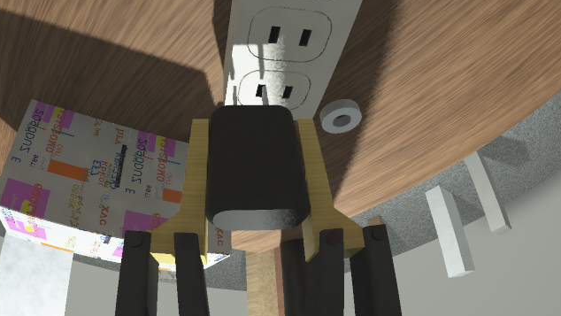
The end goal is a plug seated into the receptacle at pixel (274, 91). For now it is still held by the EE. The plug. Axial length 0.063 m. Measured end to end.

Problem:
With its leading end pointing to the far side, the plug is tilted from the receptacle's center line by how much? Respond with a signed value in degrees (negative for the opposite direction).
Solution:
8.8

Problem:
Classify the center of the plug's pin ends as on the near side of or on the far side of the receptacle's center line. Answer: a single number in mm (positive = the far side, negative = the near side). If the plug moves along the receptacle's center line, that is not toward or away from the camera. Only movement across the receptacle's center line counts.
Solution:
-6.8
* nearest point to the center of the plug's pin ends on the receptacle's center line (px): [275, 98]
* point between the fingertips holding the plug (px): [252, 130]
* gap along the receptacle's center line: 4.3 mm
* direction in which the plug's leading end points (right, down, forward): [0.00, -0.62, 0.79]

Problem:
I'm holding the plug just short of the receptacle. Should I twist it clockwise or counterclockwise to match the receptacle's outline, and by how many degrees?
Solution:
Clockwise, 5.7 degrees.

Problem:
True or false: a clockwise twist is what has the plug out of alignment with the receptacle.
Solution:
False
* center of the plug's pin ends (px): [249, 91]

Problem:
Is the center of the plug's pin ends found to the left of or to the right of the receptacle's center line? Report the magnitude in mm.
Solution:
11.0 mm left

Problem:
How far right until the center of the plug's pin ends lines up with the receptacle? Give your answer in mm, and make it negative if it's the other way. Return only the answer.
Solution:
11.0
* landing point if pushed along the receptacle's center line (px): [248, 84]

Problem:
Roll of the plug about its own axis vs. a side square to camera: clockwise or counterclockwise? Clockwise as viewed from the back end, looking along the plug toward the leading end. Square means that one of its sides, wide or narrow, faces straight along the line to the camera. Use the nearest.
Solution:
clockwise
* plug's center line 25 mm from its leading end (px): [252, 132]
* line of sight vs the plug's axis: 38.1 degrees
